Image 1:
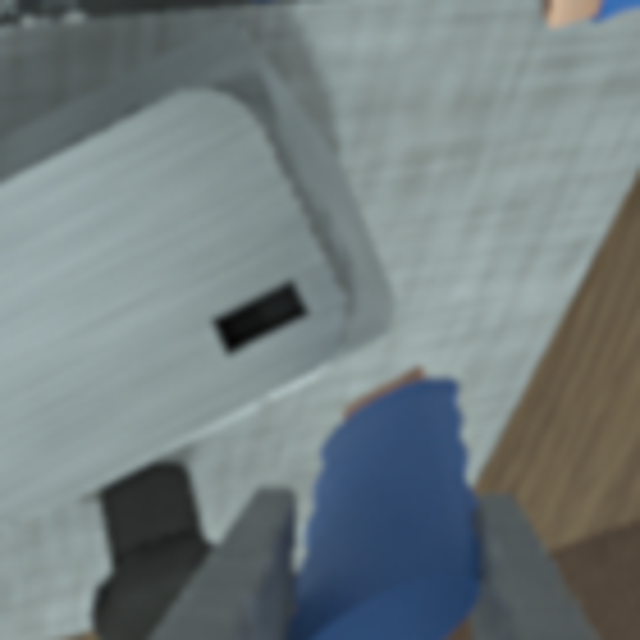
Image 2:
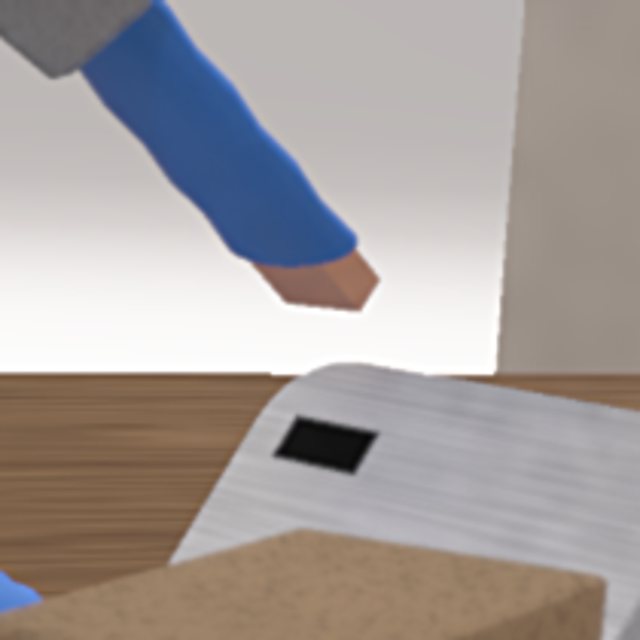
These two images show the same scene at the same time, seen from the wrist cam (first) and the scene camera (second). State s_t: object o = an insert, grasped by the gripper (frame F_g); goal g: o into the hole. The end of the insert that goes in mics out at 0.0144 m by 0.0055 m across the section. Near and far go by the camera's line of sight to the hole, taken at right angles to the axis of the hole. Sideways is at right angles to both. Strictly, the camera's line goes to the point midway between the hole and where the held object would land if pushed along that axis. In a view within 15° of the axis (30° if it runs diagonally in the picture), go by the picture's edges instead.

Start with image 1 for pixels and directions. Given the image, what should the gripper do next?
Swing the insert's rear end 2 deg left, pivoting on its tip. Move the insert 25 mm left and 4 mm to the near side. Then slide it straight in.
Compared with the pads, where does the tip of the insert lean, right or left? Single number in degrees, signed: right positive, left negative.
0
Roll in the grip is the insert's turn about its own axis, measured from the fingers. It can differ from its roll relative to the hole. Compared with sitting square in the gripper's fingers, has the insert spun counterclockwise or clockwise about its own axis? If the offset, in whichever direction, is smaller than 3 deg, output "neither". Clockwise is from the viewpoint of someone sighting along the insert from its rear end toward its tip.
counterclockwise
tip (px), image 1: (390, 398)
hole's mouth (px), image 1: (260, 317)
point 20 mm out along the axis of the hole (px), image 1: (238, 346)
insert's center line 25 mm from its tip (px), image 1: (388, 453)
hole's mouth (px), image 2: (325, 444)
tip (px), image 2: (333, 293)
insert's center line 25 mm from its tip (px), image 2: (232, 172)
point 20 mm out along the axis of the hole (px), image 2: (239, 356)
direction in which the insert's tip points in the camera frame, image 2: [0.61, 0.52, 0.59]
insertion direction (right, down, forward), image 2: [0.62, 0.48, 0.61]
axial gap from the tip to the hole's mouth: 0 mm
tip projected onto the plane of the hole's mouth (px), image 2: (335, 294)
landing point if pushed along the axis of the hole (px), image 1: (391, 397)
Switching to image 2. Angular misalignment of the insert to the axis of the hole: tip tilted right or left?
left
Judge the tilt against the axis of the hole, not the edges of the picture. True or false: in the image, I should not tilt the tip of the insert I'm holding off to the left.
True
